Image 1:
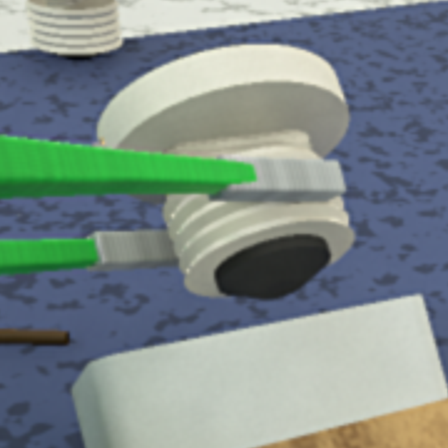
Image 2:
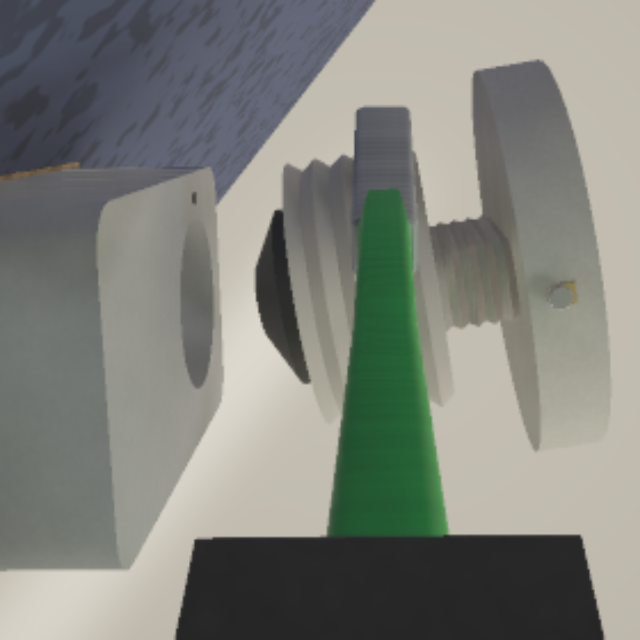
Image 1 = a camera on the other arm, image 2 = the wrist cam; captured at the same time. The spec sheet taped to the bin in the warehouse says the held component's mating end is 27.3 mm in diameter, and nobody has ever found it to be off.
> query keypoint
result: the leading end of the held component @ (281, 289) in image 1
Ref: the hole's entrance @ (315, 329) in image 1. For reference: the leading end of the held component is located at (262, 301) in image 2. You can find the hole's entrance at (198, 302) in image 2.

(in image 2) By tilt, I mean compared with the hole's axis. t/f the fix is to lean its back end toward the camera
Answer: false
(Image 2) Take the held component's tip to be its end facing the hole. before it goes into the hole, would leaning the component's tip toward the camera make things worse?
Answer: no
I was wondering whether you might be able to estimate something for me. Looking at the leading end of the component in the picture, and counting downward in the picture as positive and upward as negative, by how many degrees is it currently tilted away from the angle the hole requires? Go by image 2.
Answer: +8.6°
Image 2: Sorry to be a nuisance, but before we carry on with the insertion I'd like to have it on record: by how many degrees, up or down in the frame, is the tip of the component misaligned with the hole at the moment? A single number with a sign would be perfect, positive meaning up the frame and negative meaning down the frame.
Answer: -8.6°
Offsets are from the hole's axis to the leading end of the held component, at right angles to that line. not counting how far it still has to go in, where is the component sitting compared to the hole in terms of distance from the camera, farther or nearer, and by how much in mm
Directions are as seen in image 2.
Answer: nearer, 5.2 mm
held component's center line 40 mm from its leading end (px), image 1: (230, 138)
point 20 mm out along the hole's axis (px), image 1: (293, 248)
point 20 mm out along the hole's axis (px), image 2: (323, 301)
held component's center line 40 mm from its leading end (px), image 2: (519, 259)
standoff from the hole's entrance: 11.0 mm
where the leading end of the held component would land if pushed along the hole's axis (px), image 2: (192, 302)
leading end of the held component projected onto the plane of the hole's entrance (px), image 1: (293, 335)
